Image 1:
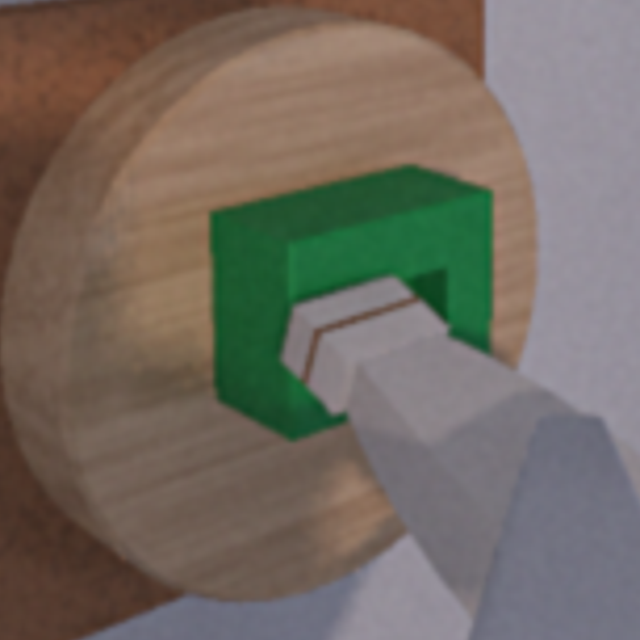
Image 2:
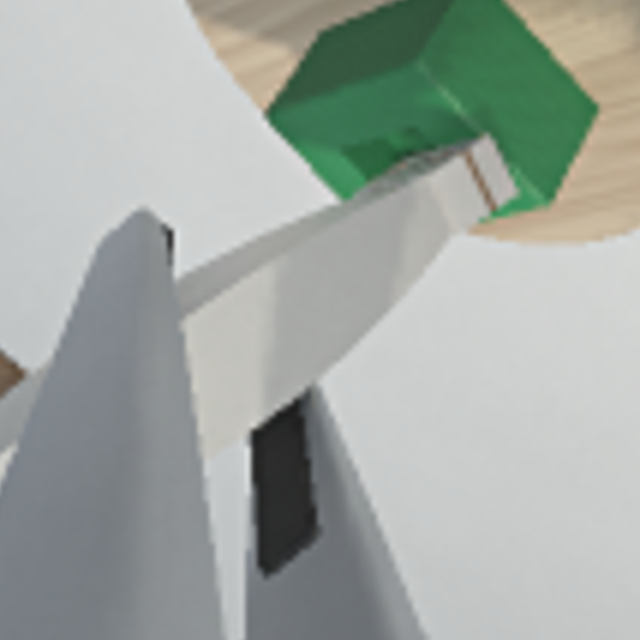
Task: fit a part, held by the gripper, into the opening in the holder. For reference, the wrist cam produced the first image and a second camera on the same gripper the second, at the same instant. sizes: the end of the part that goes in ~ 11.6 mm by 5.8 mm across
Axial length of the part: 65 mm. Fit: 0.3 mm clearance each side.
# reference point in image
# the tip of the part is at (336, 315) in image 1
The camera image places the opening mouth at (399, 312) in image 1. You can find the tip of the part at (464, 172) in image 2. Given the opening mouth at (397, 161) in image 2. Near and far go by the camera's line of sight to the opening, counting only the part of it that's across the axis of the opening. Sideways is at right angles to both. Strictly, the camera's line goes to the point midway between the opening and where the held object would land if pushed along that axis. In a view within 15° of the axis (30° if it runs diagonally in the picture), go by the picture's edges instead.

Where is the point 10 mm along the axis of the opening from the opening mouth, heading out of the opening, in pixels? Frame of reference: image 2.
(351, 238)
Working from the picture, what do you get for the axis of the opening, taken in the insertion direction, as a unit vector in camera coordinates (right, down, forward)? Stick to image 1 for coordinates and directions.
[-0.69, -0.15, 0.71]
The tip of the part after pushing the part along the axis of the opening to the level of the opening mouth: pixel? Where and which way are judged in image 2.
(470, 161)
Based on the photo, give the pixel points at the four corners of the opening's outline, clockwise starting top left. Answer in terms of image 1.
(348, 295), (447, 266), (447, 327), (349, 359)
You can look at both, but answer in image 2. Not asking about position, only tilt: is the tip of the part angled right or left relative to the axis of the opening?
Right
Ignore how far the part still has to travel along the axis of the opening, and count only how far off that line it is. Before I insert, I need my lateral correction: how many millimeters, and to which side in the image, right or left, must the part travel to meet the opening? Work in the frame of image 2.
5.9 mm, left
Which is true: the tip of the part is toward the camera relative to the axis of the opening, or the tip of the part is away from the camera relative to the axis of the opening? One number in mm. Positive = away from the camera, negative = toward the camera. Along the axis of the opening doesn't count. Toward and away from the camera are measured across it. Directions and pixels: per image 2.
-6.5
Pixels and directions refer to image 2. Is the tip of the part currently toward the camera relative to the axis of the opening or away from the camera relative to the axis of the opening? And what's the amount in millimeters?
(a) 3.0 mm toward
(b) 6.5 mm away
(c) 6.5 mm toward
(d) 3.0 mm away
c
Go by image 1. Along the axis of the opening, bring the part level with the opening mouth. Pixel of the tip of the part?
(327, 311)
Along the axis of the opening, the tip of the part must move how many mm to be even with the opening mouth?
1.4 mm
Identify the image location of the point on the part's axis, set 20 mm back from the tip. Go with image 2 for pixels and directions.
(318, 273)
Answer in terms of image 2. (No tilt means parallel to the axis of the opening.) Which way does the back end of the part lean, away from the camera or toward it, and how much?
Toward the camera, 9 degrees.
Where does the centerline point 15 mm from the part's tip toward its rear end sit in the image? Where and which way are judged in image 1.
(439, 416)
